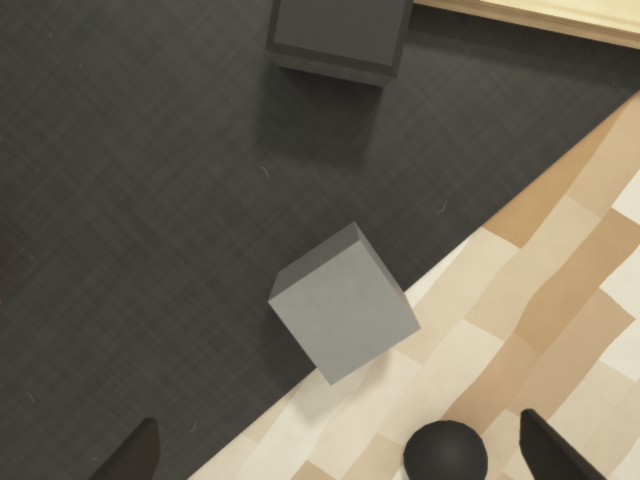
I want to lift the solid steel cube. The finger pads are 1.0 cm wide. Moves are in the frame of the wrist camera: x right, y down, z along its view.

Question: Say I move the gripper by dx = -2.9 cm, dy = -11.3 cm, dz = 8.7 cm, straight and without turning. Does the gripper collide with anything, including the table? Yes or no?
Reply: Yes

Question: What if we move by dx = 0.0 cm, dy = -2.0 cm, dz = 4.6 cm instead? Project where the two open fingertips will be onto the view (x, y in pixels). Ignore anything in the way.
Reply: (206, 311) and (460, 304)

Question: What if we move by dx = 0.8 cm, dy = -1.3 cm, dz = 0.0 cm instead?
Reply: (197, 376) and (558, 367)

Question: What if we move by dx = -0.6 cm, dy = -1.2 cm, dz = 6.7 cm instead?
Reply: (201, 327) and (425, 321)

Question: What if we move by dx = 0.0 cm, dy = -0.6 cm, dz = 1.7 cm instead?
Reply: (180, 387) and (493, 380)

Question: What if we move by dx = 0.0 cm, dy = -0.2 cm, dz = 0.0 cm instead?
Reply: (159, 428) and (519, 420)

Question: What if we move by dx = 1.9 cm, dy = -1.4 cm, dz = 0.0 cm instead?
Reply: (245, 374) and (608, 364)

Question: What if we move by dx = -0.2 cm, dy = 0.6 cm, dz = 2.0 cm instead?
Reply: (174, 431) and (479, 424)

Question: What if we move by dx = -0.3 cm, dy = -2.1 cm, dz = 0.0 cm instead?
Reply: (143, 340) and (503, 330)
